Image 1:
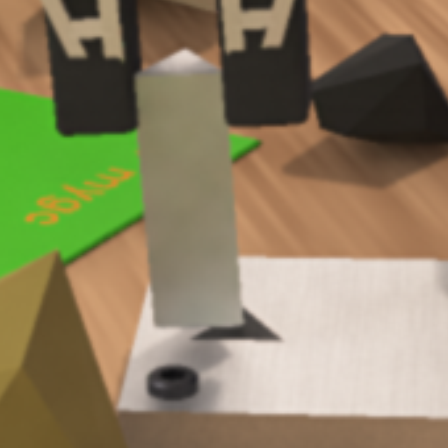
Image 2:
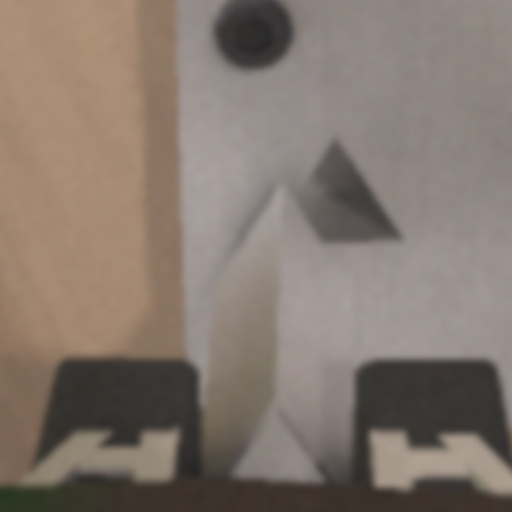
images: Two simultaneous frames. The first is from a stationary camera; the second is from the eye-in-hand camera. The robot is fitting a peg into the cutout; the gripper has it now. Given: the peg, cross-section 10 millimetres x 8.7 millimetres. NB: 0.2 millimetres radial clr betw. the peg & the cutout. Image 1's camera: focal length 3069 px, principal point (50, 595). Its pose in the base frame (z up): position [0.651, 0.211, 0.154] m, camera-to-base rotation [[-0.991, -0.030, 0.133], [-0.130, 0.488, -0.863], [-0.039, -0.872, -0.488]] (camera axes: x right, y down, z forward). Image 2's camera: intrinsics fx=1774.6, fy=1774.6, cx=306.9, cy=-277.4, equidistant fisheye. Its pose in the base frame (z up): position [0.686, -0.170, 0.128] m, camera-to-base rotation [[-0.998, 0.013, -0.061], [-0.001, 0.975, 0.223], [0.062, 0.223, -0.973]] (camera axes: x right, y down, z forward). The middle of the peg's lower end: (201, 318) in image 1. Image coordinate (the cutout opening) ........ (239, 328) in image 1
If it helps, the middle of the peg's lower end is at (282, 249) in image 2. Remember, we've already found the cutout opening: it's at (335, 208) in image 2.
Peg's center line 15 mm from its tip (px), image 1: (191, 192)
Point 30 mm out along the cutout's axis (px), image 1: (236, 75)
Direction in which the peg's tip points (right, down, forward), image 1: [0.10, 0.89, 0.46]
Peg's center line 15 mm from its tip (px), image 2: (279, 354)
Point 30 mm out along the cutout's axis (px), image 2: (373, 440)
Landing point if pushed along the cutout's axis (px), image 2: (280, 235)
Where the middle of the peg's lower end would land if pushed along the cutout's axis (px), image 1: (201, 336)
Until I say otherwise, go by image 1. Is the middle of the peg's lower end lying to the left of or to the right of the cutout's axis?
Left
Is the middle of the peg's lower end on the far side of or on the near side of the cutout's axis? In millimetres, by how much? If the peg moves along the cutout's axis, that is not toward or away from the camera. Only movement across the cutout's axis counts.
Near side, 2 mm
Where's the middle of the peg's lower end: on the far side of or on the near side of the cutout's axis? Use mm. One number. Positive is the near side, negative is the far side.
2
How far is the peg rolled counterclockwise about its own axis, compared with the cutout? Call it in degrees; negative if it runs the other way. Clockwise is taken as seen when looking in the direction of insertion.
0
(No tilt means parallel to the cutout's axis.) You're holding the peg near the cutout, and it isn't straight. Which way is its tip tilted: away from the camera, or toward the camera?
toward
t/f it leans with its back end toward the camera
false
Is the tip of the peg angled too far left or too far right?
Too far right
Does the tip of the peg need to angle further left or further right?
Further left
